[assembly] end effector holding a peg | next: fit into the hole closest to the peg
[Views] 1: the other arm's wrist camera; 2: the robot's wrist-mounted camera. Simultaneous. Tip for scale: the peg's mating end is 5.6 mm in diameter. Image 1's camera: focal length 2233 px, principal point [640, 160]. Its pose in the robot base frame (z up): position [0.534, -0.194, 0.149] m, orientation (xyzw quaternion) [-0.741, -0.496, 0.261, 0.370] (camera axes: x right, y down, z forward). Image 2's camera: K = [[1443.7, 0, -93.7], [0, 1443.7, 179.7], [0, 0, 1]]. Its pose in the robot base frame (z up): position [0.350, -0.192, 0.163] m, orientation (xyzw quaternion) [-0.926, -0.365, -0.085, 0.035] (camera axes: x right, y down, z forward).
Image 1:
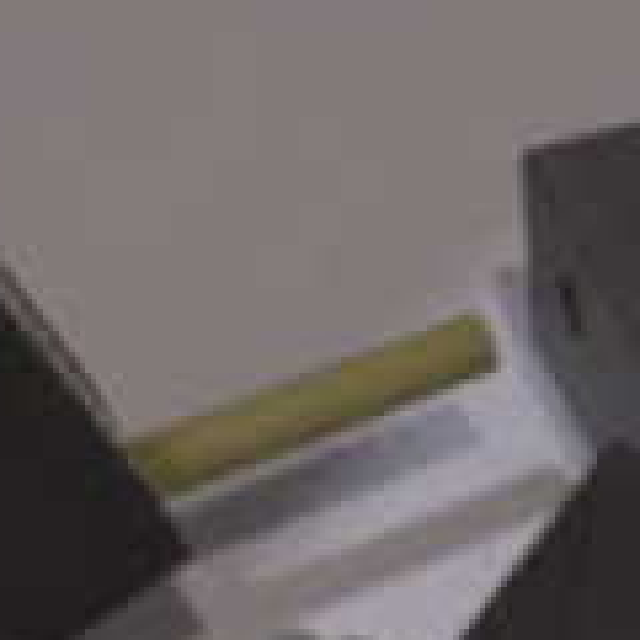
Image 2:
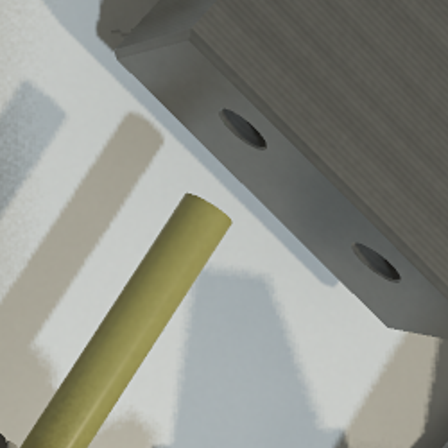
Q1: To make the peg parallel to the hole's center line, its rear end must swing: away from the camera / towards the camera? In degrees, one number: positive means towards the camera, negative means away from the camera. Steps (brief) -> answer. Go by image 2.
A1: If it were straight, the peg would be seen about 76° from end-on
It's seen about 78° from end-on
Its rear end leans 78 - 76 = 2° away from the camera, so its tip points towards the camera
Final answer: 2
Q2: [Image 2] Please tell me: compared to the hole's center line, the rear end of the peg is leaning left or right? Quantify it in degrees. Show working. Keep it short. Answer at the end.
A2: Tip at [208, 208]
20 mm back along its center line: [102, 372]
If it were straight, that would be at [79, 354]
The difference has a component of 28.7 px right
At about 10.13 px/mm, that's 28.7 / 10.13 = 2.8 mm
Its rear end leans asin(2.8 / 20) = 8° that way, so its tip points left
Final answer: 8° right
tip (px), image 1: [483, 341]
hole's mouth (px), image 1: [570, 308]
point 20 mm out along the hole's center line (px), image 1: [350, 368]
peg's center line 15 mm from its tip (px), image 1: [322, 403]
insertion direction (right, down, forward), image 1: [0.93, -0.23, 0.29]
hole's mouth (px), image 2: [242, 129]
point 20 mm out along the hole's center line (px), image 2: [116, 272]
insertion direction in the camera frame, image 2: [0.67, -0.73, 0.13]
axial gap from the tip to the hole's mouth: 8.8 mm
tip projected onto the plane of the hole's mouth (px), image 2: [263, 145]
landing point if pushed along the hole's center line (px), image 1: [580, 315]
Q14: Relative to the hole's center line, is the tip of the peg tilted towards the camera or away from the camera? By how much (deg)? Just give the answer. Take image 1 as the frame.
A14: 6° away
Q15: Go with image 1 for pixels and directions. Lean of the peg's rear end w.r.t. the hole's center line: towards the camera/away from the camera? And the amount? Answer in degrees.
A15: 6° towards
